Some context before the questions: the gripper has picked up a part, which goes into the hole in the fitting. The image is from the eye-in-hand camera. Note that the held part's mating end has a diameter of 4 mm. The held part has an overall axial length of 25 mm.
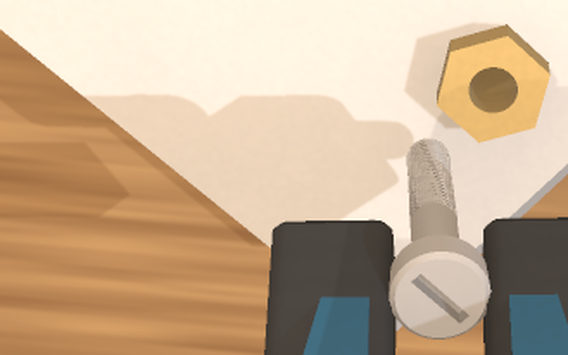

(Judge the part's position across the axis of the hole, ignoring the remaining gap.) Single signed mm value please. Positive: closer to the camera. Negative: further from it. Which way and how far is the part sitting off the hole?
-6.5

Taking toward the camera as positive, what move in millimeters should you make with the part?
6.5 mm

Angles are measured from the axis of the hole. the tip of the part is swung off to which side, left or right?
left

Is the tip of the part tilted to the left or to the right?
The tip is tilted to the left.

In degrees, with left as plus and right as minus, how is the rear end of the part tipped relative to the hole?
-3.4°

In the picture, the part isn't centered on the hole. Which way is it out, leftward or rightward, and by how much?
Leftward, 5.9 mm
